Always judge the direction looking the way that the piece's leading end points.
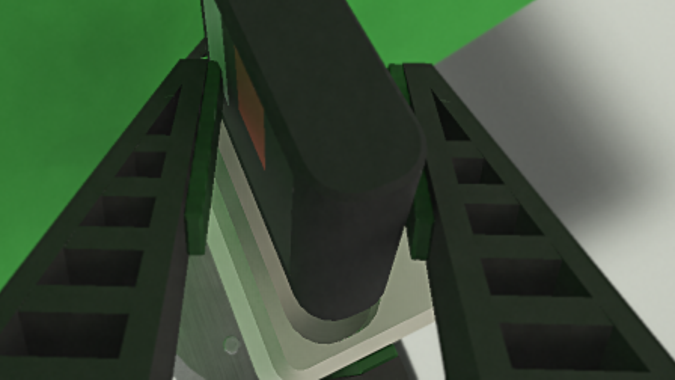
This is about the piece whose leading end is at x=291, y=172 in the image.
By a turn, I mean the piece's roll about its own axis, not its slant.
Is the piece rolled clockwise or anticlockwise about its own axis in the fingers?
anticlockwise
